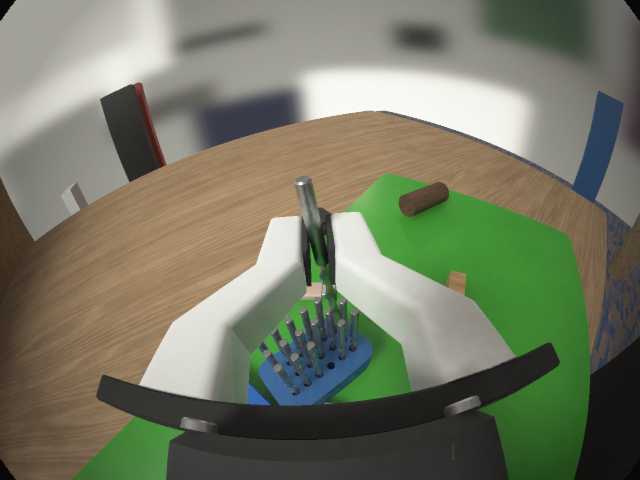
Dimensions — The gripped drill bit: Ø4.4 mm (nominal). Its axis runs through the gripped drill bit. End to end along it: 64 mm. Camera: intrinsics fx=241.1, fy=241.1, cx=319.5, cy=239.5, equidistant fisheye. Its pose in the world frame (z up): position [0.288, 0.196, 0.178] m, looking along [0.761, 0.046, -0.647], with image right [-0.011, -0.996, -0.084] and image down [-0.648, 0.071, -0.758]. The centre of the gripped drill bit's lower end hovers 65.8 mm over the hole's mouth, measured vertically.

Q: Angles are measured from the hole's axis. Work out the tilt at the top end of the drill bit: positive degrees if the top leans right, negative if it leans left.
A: -5°
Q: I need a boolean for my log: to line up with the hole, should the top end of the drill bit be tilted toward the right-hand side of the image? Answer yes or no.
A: yes
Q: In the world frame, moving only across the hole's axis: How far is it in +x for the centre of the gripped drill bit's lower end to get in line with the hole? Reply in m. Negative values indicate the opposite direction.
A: 0.0031
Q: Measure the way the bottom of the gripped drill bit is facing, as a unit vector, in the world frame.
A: [-0.01, -0.09, -1.00]
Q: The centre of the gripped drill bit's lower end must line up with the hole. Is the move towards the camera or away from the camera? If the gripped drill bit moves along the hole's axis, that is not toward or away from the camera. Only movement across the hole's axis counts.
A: away
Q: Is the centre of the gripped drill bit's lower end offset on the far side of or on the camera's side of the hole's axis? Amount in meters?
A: camera's side, 0.0033 m
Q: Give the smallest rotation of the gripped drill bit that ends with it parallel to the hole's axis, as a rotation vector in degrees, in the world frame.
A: [5, -1, 0]
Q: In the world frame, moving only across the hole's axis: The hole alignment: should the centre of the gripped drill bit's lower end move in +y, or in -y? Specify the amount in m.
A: +y, 0.0053 m
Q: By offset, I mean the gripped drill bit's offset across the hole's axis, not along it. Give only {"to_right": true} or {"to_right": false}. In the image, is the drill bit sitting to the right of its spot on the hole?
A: {"to_right": true}
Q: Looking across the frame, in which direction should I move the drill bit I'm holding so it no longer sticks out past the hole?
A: To the left.
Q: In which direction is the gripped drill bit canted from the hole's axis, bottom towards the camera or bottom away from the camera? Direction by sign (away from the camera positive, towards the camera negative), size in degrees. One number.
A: -1
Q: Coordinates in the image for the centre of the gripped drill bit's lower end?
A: (336, 319)
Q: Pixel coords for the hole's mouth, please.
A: (331, 365)
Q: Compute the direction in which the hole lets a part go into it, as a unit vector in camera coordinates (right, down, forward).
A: [0.08, 0.76, 0.65]
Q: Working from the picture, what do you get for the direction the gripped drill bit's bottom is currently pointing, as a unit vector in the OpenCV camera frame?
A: [0.18, 0.75, 0.63]
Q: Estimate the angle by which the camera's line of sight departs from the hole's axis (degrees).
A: 20°
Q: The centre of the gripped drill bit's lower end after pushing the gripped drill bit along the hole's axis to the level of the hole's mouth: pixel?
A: (339, 369)
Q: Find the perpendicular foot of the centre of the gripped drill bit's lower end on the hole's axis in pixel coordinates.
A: (323, 314)
